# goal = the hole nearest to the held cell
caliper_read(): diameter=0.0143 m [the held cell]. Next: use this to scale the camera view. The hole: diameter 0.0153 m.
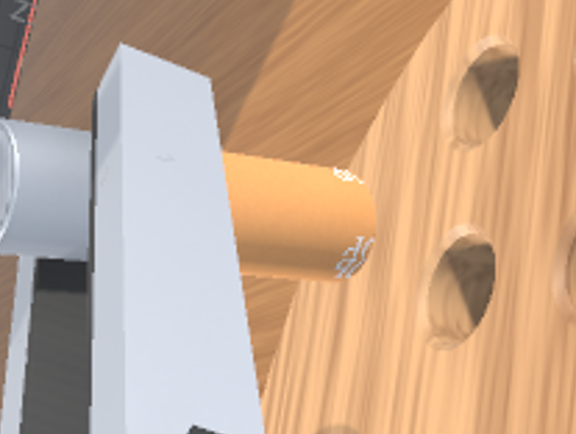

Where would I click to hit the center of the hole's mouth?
(453, 286)
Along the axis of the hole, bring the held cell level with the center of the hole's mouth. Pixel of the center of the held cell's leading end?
(473, 270)
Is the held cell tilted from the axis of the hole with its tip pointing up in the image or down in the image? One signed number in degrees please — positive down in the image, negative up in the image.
-8.7
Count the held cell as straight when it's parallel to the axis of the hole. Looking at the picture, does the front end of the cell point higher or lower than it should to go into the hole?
higher
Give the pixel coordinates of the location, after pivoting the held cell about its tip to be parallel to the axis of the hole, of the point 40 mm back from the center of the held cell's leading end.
(44, 129)
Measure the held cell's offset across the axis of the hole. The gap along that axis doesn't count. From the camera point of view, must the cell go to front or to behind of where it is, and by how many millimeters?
To behind, 3 mm
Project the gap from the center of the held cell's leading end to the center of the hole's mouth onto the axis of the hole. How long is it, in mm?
21 mm
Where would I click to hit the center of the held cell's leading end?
(337, 226)
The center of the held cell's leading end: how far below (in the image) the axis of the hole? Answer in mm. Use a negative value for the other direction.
-3
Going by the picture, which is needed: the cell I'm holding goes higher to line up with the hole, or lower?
lower
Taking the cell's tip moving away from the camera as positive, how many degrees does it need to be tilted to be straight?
-15.9°
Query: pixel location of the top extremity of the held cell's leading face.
(348, 170)
